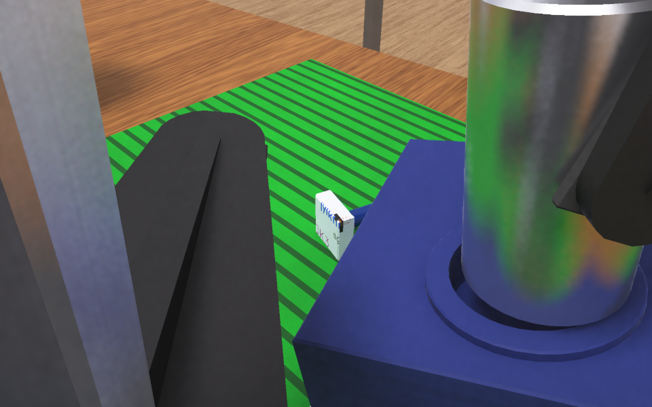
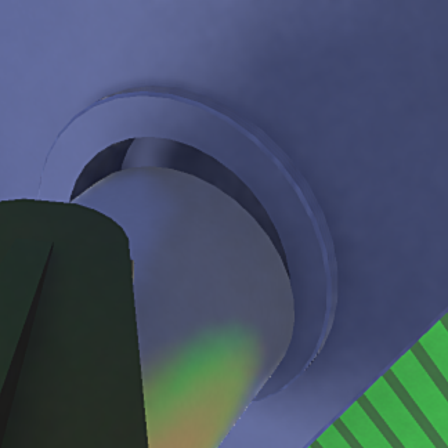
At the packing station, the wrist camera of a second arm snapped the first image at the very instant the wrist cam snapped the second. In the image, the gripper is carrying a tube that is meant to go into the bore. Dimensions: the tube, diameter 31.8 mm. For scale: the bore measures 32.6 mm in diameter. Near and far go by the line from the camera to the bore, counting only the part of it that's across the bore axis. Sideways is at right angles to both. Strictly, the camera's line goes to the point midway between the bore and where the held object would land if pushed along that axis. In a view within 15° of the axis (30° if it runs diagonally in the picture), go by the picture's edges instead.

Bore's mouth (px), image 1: (529, 271)
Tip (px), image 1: (542, 265)
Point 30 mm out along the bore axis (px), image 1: (536, 143)
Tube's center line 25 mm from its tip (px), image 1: (558, 159)
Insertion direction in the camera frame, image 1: [0.16, 0.82, 0.54]
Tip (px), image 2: (176, 288)
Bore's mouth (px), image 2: (173, 264)
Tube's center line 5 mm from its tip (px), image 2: (156, 308)
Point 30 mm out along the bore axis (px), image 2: (22, 387)
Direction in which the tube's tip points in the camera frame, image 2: [0.43, -0.57, 0.70]
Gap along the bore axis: 2.4 mm
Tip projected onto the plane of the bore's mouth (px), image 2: (186, 280)
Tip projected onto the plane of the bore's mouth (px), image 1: (541, 274)
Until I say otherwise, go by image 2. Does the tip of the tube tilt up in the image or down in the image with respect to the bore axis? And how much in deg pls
3.0 degrees up
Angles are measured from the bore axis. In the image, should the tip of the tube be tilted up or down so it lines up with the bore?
down
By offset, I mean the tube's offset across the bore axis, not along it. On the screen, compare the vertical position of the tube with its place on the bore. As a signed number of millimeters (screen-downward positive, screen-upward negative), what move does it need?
-2.5 mm
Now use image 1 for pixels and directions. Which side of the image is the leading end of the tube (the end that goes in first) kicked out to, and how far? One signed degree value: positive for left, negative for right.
2.9°
